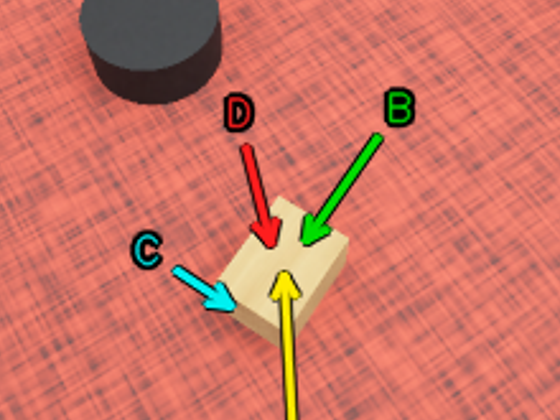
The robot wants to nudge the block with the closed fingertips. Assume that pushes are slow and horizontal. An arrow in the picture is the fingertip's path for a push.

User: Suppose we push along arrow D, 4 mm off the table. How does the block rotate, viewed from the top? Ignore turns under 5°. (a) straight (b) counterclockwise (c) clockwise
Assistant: c
